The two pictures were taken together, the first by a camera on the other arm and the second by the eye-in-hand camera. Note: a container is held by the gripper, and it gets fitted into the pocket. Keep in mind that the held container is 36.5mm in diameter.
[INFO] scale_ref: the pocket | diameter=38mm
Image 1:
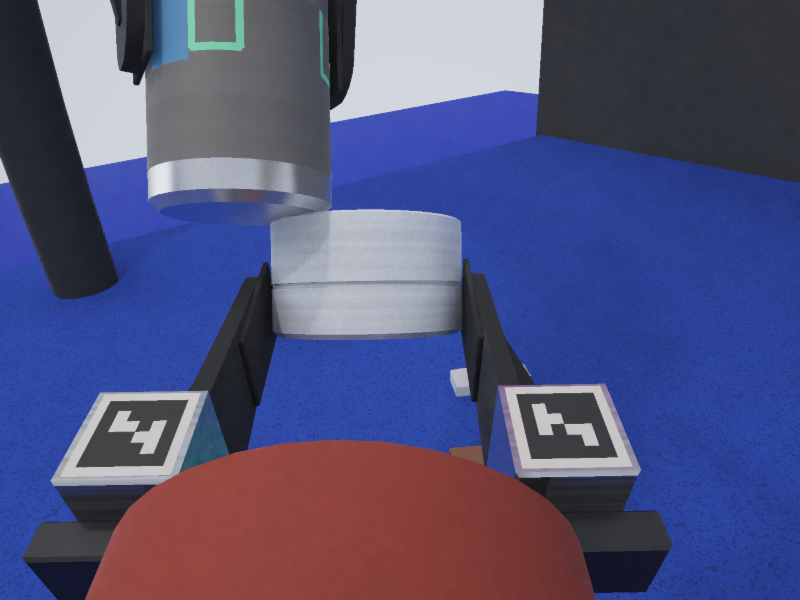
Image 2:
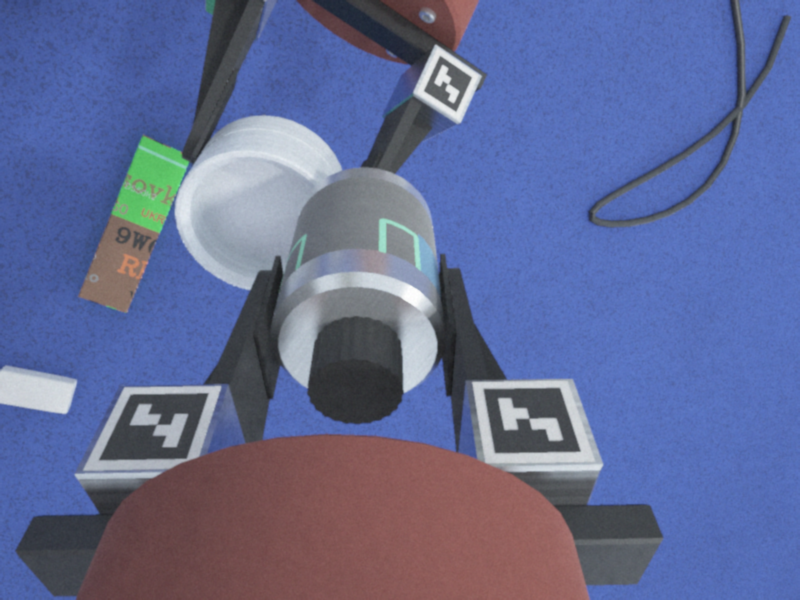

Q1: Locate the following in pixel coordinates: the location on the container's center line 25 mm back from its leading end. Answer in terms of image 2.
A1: (362, 279)
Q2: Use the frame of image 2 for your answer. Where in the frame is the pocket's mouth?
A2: (258, 228)
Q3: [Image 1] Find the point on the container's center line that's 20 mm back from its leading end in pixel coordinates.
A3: (242, 119)
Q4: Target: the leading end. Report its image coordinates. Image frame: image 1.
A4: (244, 215)
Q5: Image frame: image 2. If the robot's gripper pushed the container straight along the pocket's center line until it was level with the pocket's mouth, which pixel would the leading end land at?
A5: (365, 225)
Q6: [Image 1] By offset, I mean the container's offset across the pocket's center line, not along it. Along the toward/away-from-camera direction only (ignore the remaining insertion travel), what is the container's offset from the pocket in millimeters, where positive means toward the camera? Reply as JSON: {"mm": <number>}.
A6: {"mm": 12}
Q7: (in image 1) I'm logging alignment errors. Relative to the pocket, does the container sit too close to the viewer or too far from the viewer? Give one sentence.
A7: It sits too close to the viewer.
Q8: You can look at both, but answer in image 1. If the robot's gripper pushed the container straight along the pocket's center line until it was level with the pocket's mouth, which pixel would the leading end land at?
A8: (244, 216)
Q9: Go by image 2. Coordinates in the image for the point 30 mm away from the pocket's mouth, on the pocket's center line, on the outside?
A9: (235, 294)
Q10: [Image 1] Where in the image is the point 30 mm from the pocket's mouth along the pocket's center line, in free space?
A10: (364, 98)
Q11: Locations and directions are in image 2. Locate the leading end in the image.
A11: (365, 226)
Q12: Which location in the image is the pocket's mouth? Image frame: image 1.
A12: (366, 224)
